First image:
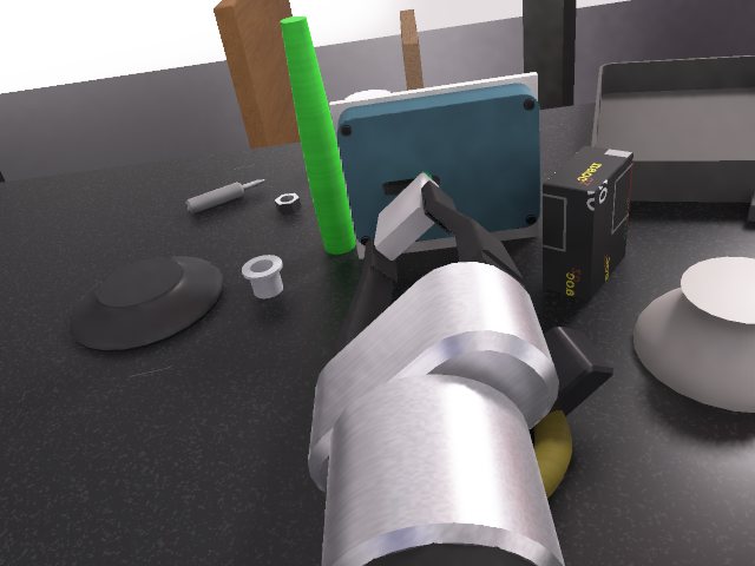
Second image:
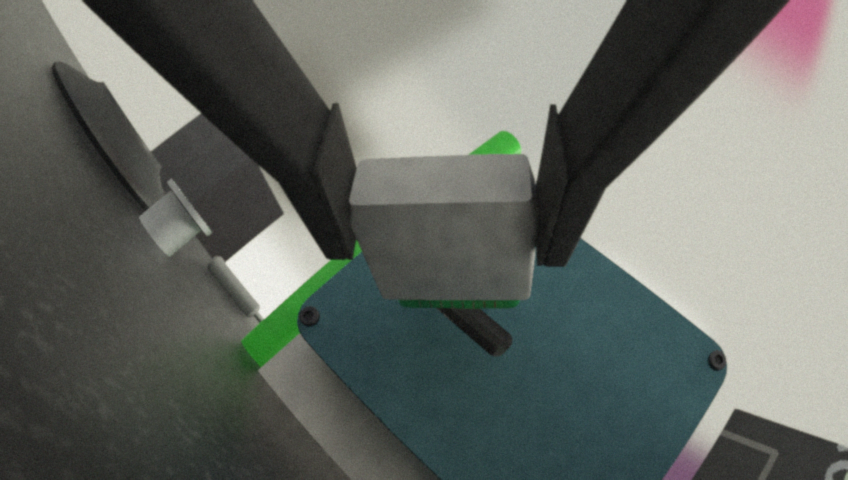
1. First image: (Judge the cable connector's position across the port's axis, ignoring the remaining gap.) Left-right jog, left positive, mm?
-1 mm
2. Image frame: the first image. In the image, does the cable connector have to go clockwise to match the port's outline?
Yes.
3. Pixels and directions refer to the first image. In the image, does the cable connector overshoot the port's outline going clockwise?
No.
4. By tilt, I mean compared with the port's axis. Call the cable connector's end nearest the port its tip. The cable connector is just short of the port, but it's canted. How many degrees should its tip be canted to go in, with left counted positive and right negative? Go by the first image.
+5°
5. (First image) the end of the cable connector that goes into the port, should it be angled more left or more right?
left
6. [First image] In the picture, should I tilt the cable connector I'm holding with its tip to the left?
Yes
